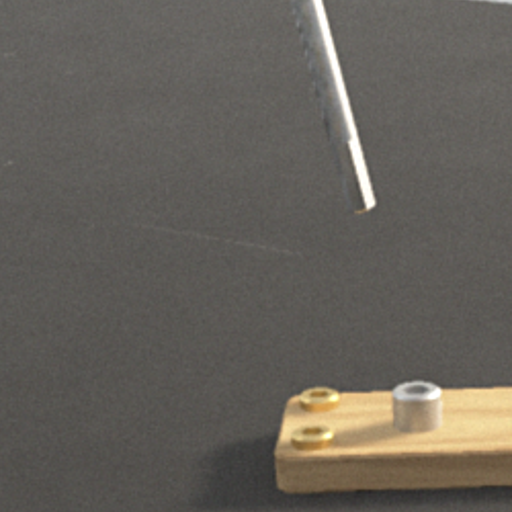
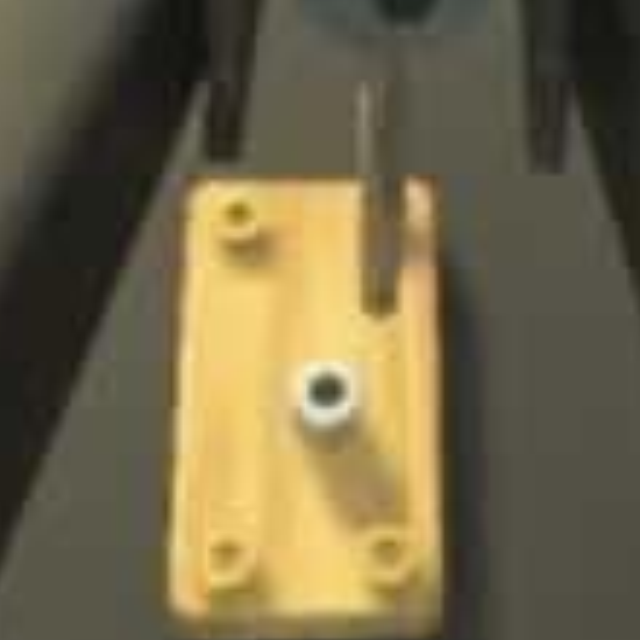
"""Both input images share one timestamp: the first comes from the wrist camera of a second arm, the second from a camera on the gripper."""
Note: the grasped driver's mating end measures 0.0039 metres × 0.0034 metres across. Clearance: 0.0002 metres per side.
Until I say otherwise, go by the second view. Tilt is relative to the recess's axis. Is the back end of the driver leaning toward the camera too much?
Yes
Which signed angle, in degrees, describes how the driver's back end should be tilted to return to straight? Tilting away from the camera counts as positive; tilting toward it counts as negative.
+12°
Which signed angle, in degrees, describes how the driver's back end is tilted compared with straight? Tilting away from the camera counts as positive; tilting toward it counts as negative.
-12°
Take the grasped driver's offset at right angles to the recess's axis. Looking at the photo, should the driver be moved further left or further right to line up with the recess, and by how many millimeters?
Further left, 4.8 mm
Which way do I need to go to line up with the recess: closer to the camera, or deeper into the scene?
Deeper into the scene.
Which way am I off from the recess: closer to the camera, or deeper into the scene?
Closer to the camera.
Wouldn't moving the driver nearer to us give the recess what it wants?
No
